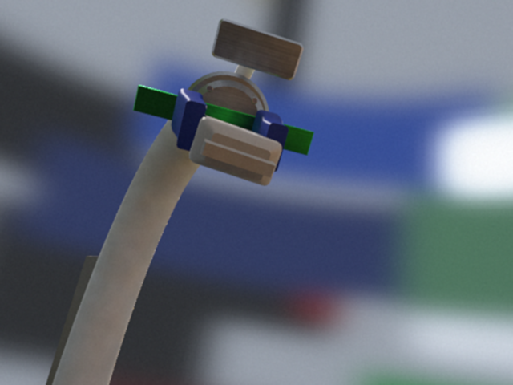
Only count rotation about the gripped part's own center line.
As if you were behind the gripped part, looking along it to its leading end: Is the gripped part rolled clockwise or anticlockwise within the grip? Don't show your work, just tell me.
anticlockwise
